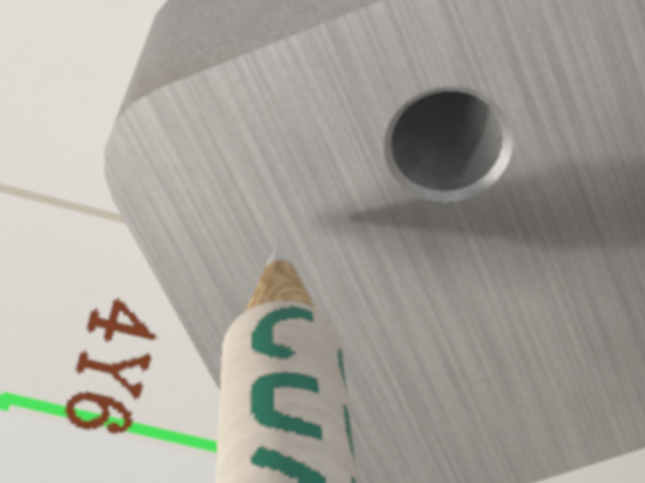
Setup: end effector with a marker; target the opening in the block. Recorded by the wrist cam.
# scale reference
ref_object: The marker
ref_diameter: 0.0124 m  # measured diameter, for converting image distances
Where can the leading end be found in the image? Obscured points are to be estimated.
[279, 251]
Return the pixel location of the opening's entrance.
[447, 145]
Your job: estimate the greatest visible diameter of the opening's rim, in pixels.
113
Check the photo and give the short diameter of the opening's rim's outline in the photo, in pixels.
100
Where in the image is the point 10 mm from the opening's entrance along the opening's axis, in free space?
[458, 183]
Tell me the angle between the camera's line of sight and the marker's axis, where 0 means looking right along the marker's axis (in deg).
31
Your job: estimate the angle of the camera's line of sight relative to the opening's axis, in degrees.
27
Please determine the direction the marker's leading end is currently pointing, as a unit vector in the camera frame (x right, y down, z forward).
[-0.04, -0.40, 0.92]
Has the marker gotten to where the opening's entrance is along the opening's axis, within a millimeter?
no
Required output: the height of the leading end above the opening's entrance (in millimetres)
7.4
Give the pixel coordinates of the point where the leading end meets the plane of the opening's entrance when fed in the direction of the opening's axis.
[280, 220]
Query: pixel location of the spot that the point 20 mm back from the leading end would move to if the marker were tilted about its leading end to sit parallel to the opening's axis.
[275, 353]
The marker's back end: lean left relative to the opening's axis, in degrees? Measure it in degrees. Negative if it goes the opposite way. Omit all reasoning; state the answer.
-2
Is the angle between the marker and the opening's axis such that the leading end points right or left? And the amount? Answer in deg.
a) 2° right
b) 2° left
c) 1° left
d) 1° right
b
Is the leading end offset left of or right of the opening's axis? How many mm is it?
21.9 mm left
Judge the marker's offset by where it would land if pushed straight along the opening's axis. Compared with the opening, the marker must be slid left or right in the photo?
Right
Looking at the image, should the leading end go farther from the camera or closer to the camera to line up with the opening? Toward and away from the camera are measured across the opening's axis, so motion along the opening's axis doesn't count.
closer
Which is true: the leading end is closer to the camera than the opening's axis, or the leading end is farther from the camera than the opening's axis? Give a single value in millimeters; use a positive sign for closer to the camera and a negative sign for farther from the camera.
-8.1
